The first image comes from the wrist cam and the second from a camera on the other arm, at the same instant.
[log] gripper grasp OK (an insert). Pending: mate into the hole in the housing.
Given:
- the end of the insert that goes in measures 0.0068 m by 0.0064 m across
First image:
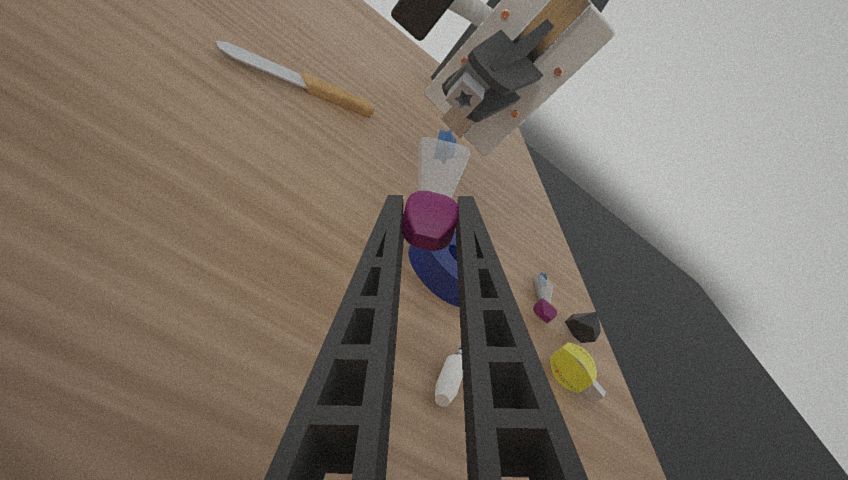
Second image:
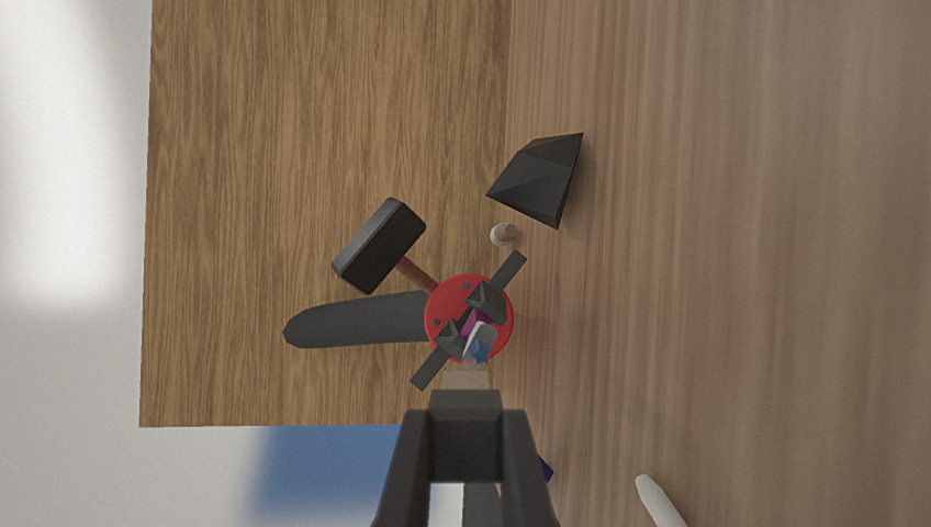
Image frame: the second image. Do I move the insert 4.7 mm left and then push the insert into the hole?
No. Tilt the insert's back end 3.0 degrees closer to the camera, pivoting on its leading end. Turn it 28.3 degrees clockwise, as seen from its back end. Then make that move, and push it straight in.
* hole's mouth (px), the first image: [463, 99]
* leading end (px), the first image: [446, 135]
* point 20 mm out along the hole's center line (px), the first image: [458, 118]
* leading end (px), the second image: [480, 356]
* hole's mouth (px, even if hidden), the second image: [465, 393]
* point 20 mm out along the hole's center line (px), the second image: [465, 364]
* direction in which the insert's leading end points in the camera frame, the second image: [0.00, 0.01, -1.00]
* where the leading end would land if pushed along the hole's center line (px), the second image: [485, 392]
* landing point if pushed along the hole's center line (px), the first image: [455, 108]
